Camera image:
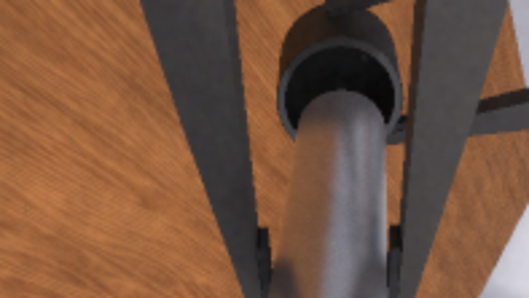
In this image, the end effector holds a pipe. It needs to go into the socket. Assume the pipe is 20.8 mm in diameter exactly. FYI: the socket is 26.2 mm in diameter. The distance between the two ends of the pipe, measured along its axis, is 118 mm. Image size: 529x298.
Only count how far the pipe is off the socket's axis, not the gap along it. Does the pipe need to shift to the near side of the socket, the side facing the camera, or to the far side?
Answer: near

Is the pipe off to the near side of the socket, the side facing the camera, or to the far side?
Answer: far

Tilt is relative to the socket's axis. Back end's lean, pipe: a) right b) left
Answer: b

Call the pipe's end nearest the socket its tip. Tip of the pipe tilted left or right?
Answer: Right
